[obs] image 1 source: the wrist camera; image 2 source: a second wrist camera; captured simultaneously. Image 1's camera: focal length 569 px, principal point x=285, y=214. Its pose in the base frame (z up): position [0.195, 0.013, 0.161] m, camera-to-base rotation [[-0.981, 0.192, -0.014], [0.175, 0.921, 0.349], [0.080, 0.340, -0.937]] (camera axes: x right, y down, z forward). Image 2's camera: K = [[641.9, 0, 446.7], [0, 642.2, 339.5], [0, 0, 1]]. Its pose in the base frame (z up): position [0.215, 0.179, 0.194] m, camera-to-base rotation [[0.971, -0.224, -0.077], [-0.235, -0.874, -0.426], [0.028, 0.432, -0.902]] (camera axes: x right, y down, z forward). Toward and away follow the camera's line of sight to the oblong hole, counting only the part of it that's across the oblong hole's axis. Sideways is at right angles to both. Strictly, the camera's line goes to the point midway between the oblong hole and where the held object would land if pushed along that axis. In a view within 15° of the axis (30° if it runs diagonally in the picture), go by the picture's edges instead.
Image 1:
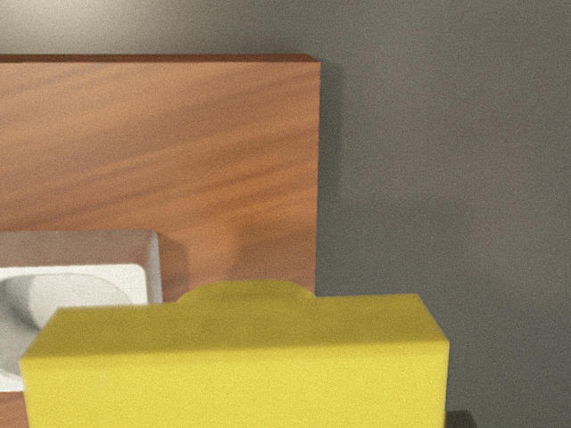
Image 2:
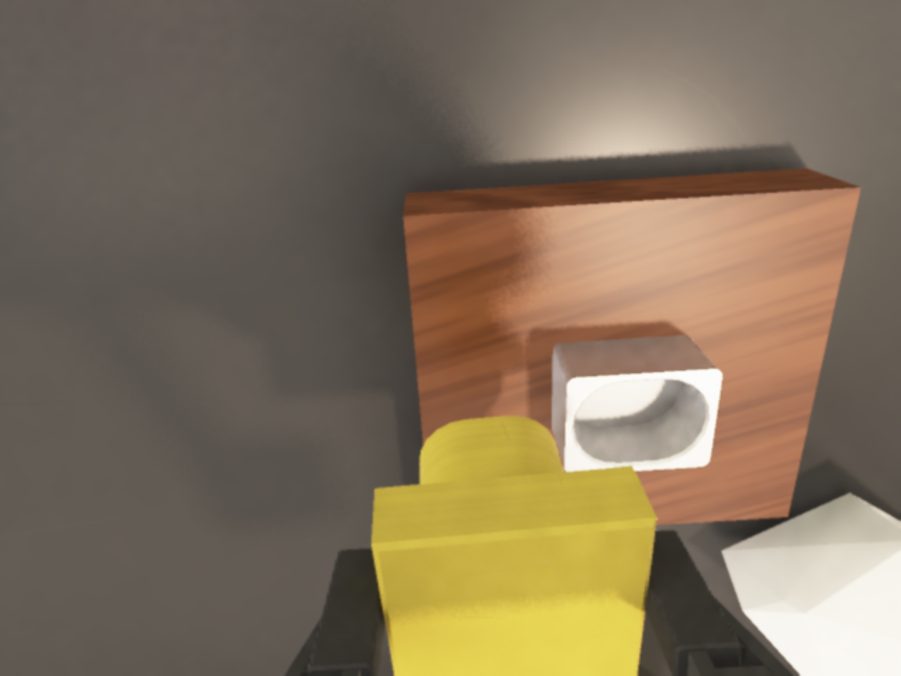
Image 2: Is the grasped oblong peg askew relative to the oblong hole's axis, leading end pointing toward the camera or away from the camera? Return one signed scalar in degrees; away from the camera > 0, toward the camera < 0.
-4.0
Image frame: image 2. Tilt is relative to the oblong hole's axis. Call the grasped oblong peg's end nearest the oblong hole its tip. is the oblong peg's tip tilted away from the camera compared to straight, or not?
no
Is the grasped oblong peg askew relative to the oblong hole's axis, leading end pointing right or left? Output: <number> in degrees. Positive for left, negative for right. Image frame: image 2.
0.2
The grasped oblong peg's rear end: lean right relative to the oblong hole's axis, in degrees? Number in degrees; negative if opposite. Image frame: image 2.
0.2
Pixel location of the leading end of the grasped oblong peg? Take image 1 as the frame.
x=247, y=337
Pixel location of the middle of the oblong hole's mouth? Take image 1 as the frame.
x=56, y=330
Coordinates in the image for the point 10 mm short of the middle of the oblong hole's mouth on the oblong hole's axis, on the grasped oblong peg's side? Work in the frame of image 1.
x=41, y=356
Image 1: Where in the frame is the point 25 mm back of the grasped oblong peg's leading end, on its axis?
x=246, y=408
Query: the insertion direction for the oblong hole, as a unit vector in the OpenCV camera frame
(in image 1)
[-0.08, -0.34, 0.94]
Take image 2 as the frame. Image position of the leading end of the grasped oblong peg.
x=488, y=458
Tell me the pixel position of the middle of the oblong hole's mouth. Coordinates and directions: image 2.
x=640, y=424
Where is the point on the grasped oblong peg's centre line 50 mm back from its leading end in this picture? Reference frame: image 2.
x=517, y=626
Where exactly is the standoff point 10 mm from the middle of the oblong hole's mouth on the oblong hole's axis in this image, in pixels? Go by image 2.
x=652, y=445
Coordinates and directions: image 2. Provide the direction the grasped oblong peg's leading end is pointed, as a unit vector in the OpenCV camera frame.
[-0.06, -0.49, 0.87]
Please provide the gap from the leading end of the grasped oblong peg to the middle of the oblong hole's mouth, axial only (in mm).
8.6 mm
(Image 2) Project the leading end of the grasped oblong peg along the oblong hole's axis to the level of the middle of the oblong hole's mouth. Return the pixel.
x=485, y=439
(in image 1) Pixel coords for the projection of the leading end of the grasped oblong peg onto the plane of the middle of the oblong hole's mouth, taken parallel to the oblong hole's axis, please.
x=247, y=316
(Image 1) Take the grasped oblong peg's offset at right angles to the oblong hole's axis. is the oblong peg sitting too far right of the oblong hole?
yes
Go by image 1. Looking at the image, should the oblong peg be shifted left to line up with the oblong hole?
Yes
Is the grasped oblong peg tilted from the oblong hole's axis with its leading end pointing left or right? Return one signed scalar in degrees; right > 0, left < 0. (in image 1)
2.4
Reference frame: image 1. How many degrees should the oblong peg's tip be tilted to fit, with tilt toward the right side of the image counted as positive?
-2.4°
